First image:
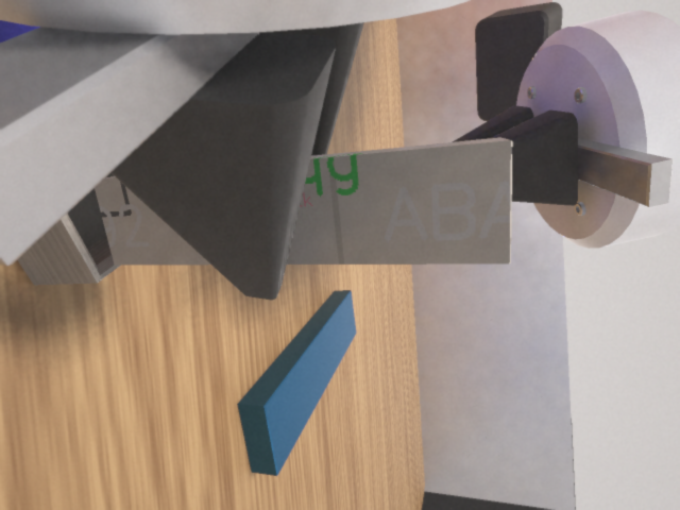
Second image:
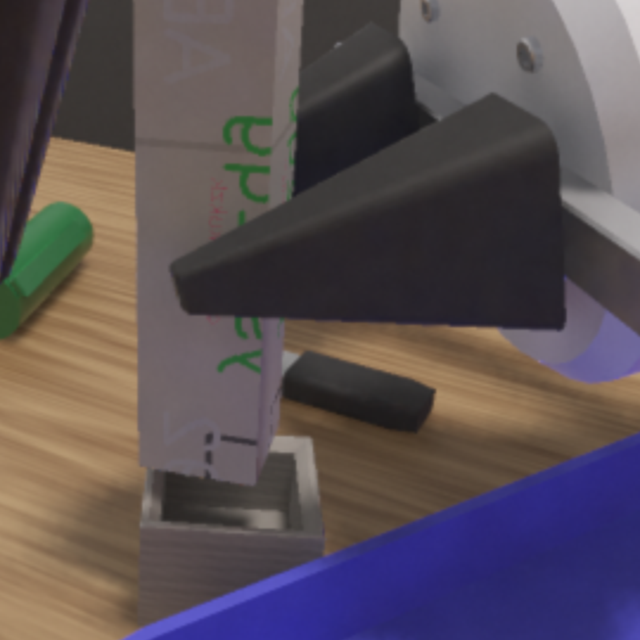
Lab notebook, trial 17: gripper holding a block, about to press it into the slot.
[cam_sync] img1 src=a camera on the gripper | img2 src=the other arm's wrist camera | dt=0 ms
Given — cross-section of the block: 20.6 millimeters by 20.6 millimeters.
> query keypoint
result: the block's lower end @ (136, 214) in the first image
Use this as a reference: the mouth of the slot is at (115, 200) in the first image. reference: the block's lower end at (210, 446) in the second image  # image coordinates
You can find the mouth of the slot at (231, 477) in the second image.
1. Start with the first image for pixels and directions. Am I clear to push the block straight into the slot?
No. Turn the block 14° counterclockwise, as seen from its tail end. Shift the block 4.2 mm up in the image. Then guide it straight in.
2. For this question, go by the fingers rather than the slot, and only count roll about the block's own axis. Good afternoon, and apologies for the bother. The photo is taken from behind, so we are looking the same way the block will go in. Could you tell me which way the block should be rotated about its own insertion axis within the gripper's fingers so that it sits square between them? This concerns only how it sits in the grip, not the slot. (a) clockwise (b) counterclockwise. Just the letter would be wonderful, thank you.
b
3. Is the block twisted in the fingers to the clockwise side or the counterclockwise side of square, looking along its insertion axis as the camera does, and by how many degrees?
the clockwise side, 27 degrees
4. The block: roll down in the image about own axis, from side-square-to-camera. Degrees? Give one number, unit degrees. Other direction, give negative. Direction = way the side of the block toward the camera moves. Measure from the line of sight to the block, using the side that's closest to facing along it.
9
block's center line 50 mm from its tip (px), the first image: (315, 205)
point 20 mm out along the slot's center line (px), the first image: (177, 193)
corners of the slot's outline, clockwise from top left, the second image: (166, 437), (295, 444), (304, 524), (160, 514)
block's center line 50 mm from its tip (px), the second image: (217, 178)
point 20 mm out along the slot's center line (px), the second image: (238, 381)
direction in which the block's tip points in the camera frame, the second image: [0.03, 0.90, 0.44]
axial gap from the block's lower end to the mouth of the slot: 5.8 mm
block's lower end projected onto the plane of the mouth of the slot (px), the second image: (208, 473)
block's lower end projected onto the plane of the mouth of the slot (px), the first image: (118, 216)
